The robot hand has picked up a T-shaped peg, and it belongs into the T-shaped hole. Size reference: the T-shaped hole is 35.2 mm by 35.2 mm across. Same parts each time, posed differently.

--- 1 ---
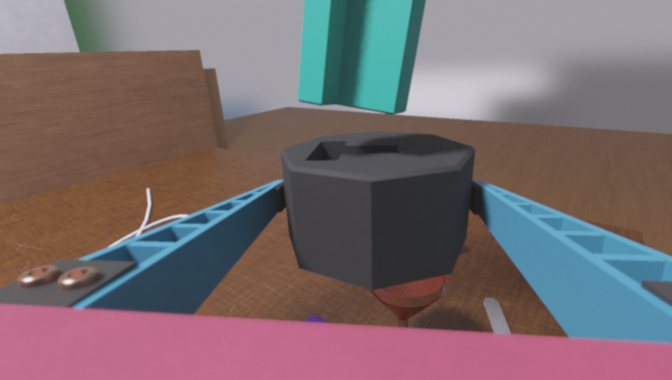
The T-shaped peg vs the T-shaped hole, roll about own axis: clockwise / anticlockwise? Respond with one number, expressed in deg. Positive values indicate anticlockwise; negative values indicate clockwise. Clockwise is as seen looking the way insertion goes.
-24
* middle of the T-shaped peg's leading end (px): [358, 106]

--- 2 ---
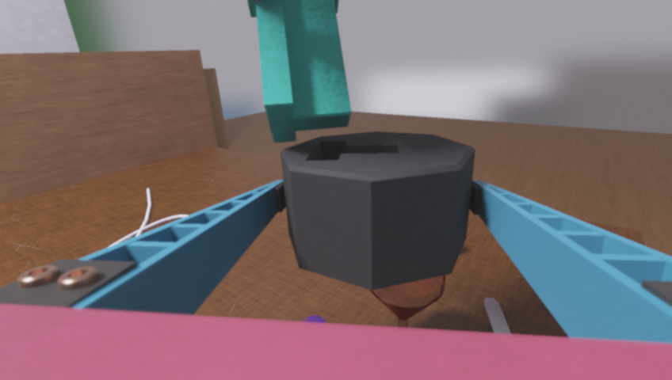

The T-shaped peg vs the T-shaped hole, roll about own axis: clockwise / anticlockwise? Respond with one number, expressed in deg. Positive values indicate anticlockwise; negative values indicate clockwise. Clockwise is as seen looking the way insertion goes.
15
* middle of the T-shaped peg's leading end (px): [310, 124]

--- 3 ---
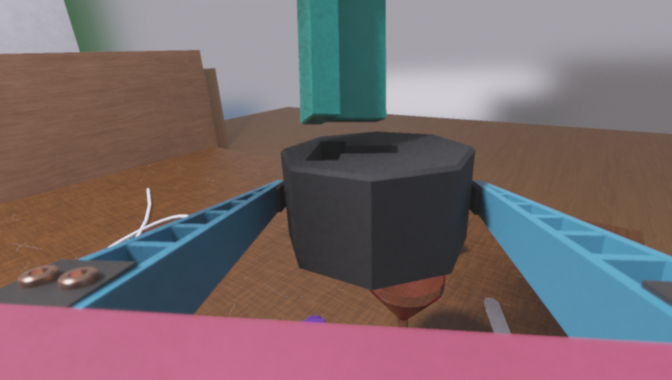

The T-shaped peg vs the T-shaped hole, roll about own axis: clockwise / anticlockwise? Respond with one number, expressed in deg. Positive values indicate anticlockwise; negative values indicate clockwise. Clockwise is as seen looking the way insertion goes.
22
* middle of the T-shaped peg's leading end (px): [344, 120]

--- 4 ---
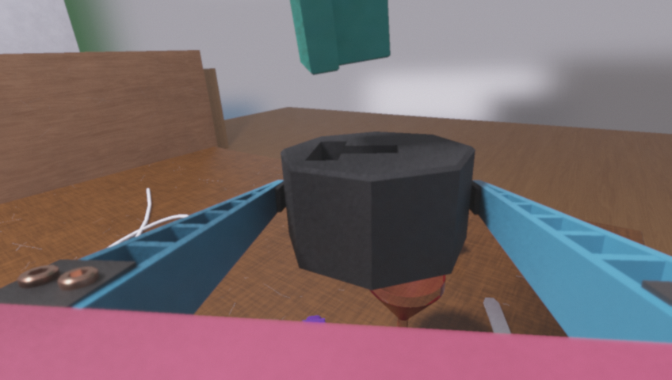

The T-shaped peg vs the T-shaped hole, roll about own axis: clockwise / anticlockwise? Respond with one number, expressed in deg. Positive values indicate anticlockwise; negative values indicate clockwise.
19
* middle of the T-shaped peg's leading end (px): [346, 62]
